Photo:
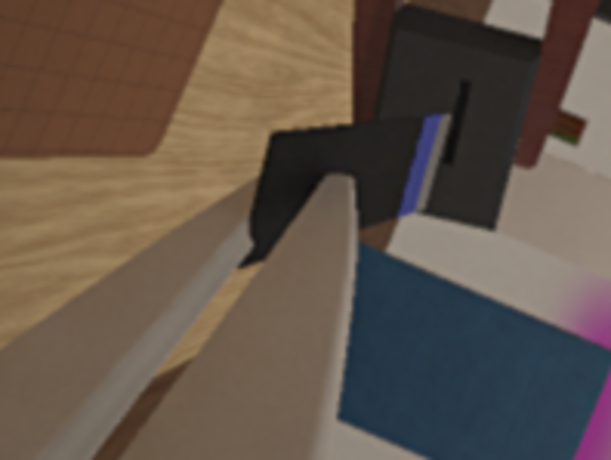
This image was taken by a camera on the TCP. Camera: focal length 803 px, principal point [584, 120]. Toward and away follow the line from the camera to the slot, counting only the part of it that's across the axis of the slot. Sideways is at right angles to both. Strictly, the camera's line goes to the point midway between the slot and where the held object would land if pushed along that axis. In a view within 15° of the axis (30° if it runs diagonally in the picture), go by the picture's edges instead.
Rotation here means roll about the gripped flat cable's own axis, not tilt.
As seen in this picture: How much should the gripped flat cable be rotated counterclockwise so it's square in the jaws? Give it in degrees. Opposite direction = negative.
18
